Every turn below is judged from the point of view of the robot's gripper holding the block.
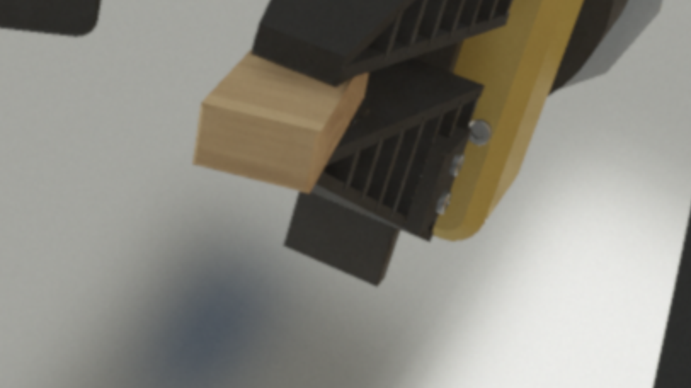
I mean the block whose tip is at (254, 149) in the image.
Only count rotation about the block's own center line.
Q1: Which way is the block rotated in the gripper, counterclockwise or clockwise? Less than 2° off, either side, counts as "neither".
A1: clockwise
